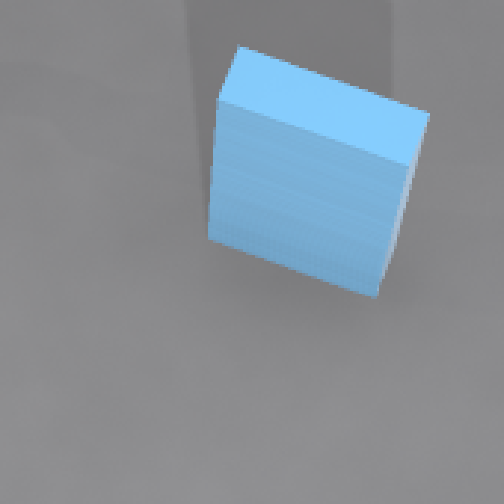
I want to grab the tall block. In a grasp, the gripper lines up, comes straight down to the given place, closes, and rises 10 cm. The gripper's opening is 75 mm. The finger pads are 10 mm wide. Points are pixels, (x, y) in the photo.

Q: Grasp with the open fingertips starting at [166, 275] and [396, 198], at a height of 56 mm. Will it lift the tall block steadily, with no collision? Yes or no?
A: No
